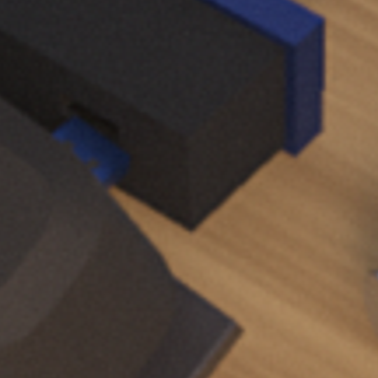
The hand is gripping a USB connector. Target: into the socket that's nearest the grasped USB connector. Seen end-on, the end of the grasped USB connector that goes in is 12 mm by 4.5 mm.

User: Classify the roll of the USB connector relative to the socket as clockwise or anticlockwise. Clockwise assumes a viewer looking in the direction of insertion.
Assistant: clockwise
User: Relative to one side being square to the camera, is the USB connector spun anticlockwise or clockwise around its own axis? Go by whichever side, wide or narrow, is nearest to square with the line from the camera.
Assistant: anticlockwise
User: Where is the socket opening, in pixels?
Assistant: [89, 119]
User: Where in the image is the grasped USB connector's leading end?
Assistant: [101, 143]
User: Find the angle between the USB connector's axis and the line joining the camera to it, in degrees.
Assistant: 57.8°
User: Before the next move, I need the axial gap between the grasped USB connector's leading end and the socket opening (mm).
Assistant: 1.7 mm
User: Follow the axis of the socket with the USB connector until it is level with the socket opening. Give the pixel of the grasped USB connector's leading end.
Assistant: [108, 137]
